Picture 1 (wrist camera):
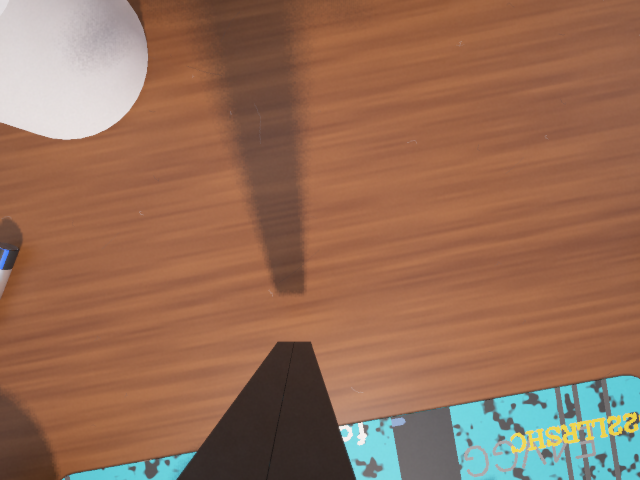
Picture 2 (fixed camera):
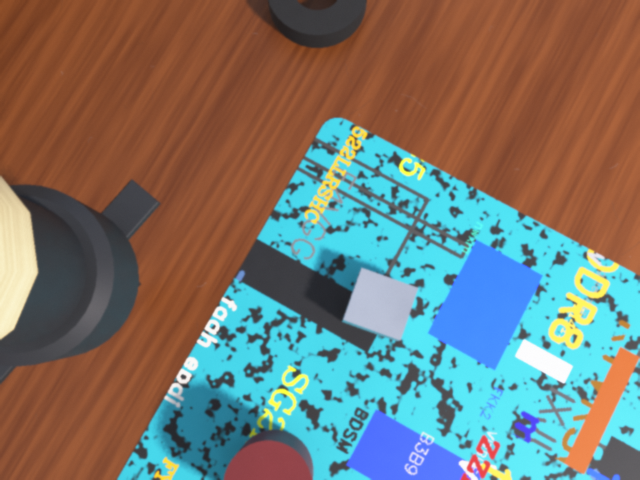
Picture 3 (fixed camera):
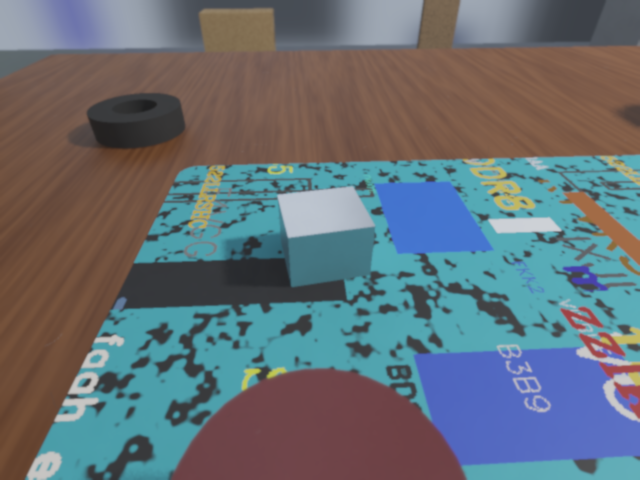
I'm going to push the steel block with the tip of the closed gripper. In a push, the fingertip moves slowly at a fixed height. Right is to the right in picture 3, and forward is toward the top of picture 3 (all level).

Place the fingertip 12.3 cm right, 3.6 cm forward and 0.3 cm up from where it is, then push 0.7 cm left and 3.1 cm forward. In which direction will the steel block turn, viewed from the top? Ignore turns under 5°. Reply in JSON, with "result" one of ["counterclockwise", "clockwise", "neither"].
{"result": "clockwise"}
